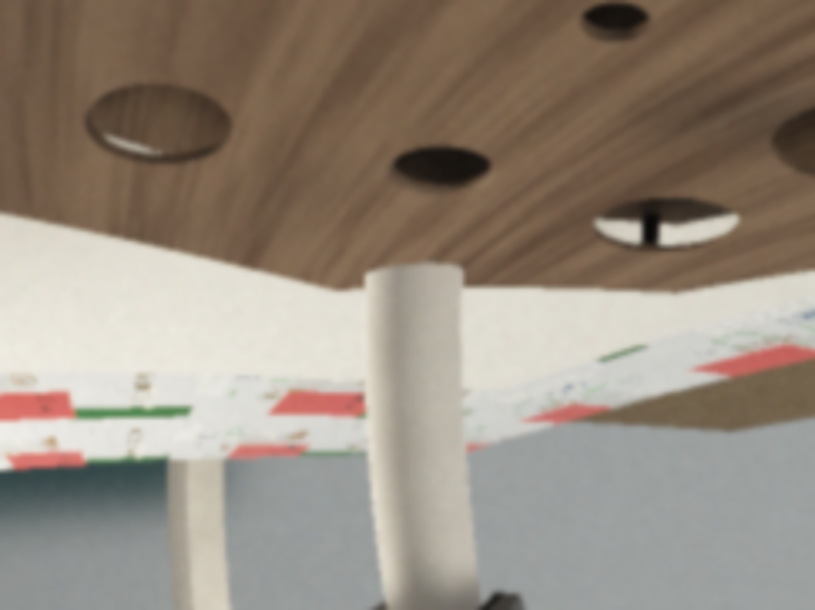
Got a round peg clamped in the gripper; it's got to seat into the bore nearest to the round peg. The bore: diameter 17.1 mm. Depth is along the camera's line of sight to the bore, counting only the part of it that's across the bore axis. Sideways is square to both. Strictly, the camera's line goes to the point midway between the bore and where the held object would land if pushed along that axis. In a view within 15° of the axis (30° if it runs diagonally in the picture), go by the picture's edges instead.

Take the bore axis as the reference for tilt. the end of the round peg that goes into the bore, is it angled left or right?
left
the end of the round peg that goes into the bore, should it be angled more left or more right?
right
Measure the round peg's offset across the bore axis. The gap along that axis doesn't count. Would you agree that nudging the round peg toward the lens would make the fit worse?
Yes
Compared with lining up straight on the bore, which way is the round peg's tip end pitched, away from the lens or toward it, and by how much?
Toward the lens, 8.9°
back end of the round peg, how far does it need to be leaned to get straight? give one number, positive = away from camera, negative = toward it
-8.9°
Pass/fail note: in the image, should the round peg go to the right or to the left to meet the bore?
To the right
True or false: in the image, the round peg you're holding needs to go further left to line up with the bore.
False
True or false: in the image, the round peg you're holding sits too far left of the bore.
True
